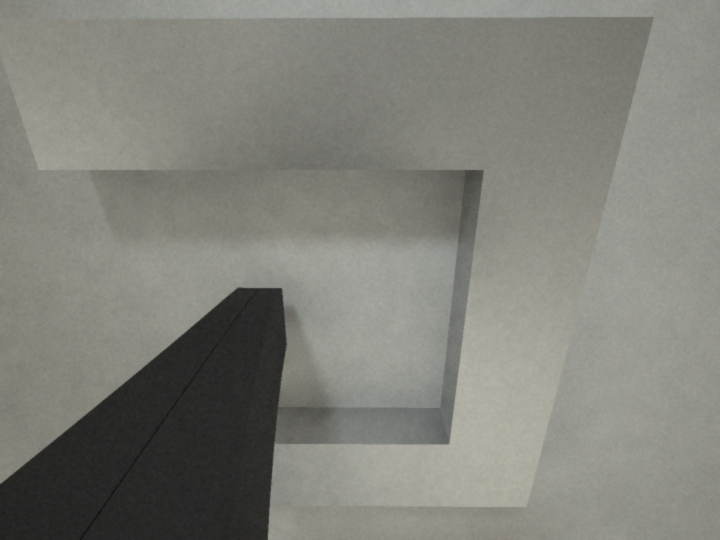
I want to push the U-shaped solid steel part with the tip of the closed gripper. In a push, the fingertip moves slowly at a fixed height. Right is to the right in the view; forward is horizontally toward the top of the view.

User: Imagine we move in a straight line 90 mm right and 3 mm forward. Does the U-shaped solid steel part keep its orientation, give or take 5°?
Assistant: Yes.
